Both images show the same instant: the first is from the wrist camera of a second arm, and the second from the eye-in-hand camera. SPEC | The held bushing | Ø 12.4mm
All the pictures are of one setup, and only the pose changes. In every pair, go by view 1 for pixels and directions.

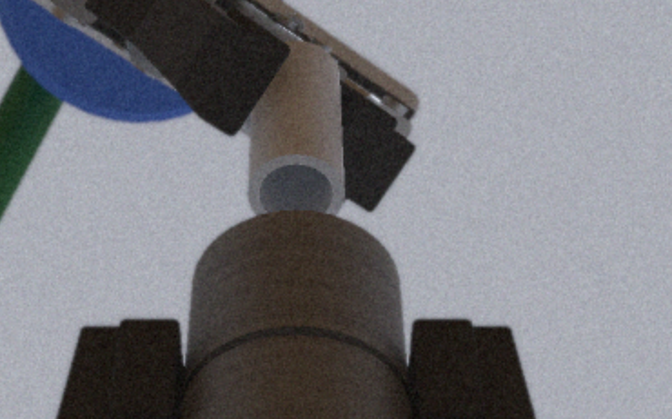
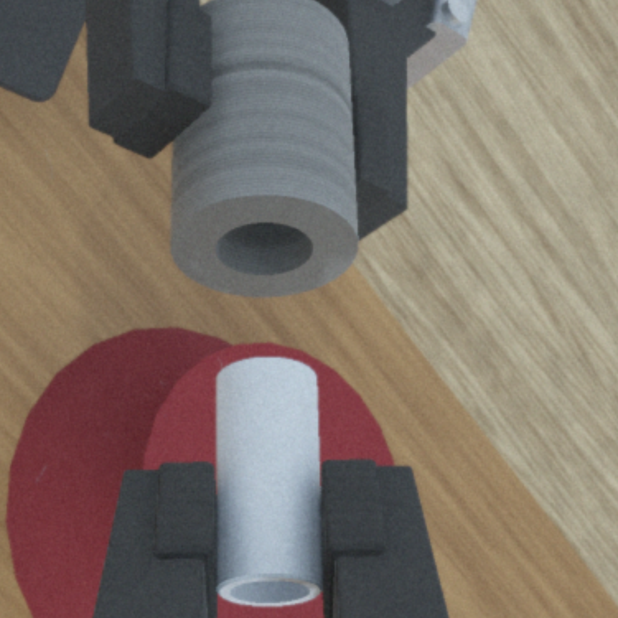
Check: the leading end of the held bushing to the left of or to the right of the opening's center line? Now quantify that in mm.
0.0 mm

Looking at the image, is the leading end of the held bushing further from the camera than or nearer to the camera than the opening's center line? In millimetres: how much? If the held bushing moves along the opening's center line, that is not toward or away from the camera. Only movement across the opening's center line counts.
0.0 mm

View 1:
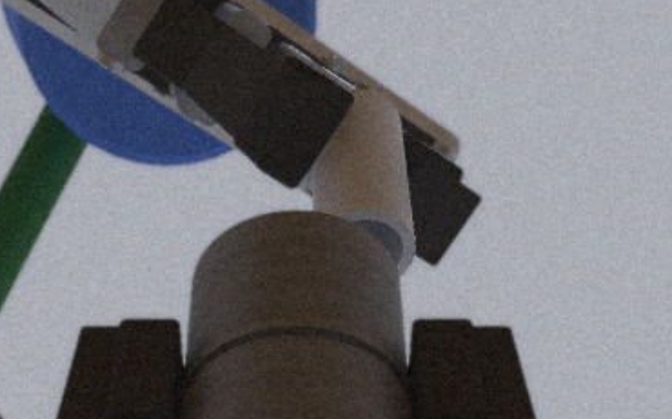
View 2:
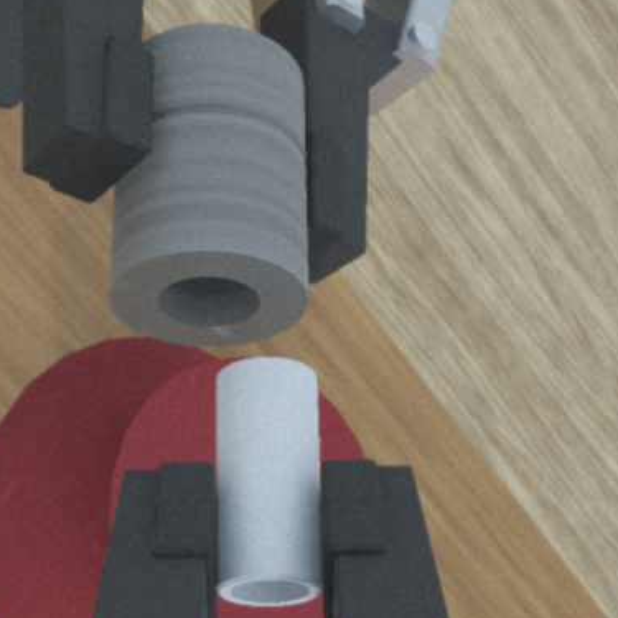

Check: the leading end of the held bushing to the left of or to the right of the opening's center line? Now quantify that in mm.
8.3 mm right

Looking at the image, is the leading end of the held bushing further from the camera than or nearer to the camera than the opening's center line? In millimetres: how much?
0.9 mm further

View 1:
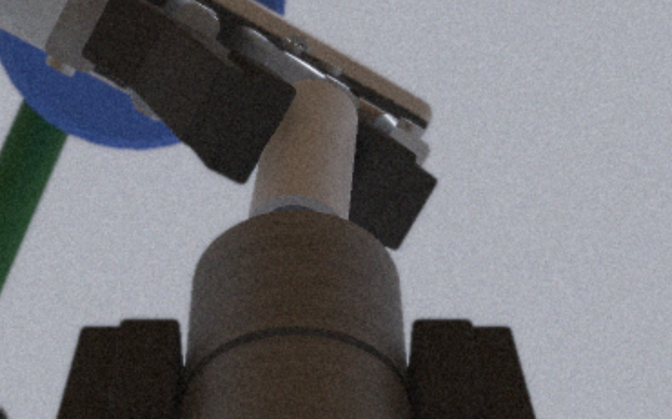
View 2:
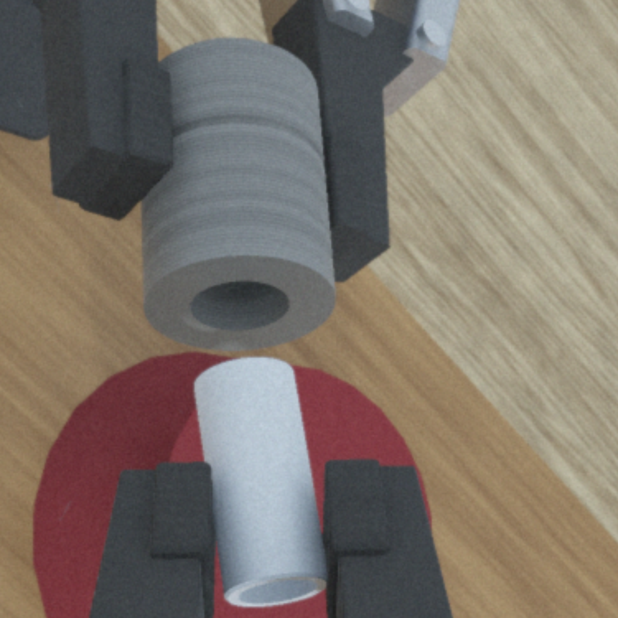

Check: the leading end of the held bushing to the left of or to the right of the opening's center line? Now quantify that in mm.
0.0 mm

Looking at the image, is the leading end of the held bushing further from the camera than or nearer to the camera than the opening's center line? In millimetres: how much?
0.0 mm

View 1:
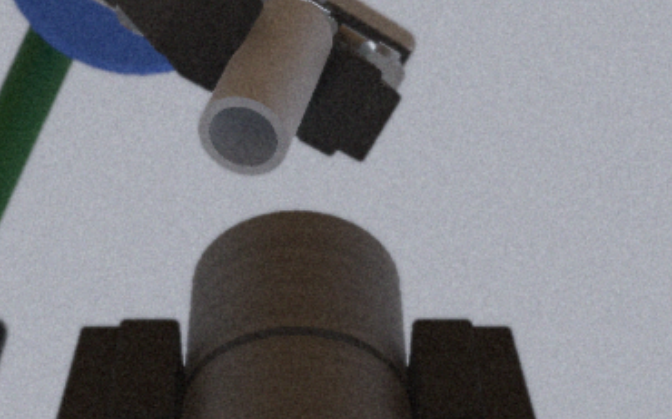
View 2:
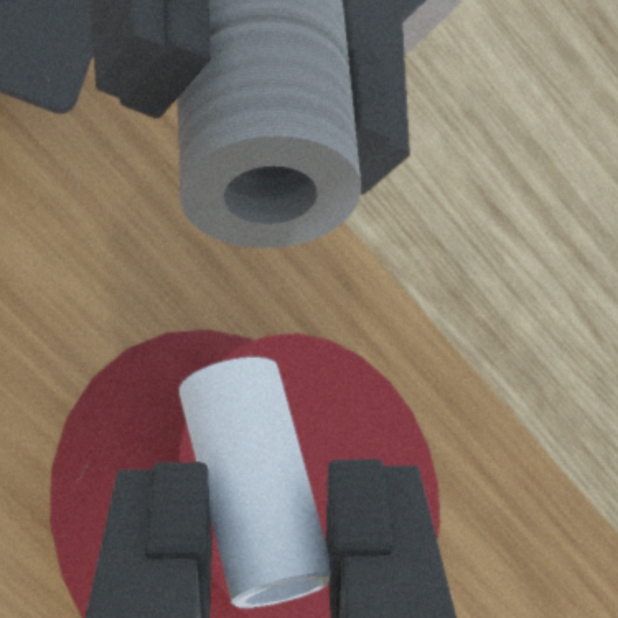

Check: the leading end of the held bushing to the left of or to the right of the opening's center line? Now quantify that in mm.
7.0 mm left

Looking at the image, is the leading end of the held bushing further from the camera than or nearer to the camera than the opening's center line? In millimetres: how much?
1.4 mm nearer

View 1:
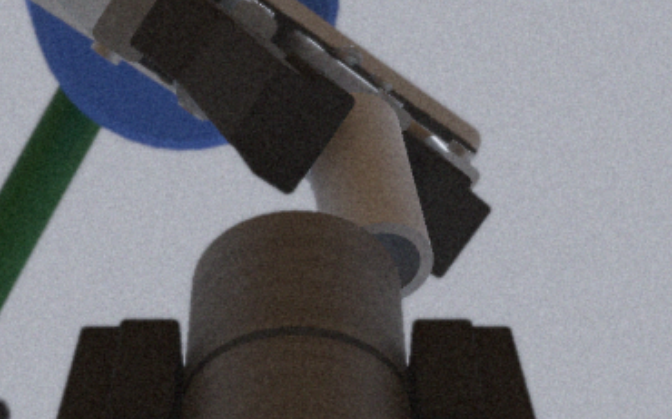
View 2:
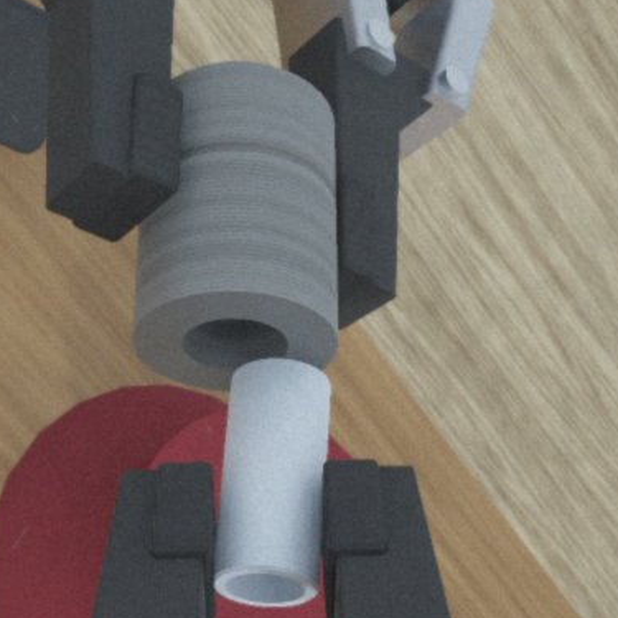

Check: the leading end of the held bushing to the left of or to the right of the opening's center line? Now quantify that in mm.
9.8 mm right

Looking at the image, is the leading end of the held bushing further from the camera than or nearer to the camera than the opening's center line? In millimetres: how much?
3.1 mm nearer
